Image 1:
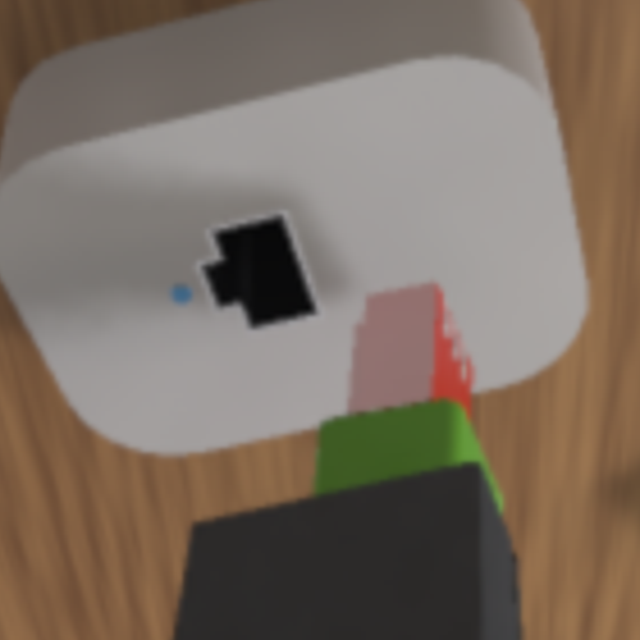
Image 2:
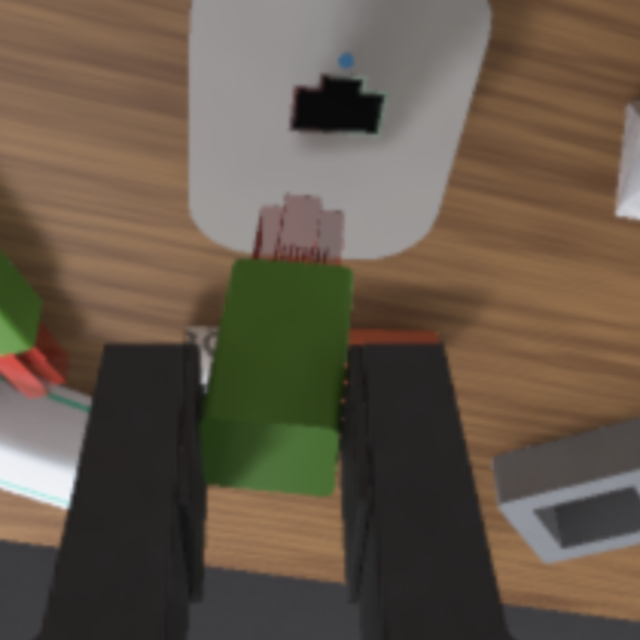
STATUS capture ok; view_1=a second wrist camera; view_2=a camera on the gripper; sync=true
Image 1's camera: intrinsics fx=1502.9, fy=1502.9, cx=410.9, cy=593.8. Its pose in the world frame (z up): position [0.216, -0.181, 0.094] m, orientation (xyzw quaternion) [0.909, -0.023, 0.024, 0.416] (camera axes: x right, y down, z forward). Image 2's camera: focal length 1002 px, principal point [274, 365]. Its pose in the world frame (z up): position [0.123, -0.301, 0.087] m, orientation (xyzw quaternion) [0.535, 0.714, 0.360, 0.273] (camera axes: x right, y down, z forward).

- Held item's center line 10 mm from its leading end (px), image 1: [416, 415]
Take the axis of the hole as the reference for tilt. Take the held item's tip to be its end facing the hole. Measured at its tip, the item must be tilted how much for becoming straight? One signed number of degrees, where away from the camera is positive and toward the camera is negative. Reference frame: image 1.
+8°
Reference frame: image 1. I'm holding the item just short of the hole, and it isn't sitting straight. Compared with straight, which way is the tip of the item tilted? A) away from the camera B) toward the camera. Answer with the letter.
B
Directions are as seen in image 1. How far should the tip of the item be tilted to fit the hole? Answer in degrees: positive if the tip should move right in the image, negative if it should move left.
-6°
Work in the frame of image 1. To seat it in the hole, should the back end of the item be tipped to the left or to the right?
right
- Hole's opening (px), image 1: [266, 273]
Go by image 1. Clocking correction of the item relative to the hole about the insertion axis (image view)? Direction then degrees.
CW 4 deg
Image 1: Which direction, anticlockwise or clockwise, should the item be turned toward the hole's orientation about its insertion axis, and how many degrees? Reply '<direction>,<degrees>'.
clockwise,4
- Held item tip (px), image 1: [420, 329]
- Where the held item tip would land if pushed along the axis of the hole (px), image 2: [302, 183]
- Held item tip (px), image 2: [302, 226]
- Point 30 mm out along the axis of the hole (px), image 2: [346, 277]
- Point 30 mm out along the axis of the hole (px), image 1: [266, 500]
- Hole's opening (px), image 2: [337, 111]
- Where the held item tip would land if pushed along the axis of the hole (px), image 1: [414, 271]
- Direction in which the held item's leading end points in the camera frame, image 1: [0.04, -0.84, 0.54]
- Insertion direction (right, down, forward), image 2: [0.00, -0.81, 0.59]
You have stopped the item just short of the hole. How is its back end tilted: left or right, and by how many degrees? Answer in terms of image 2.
Left, 6°
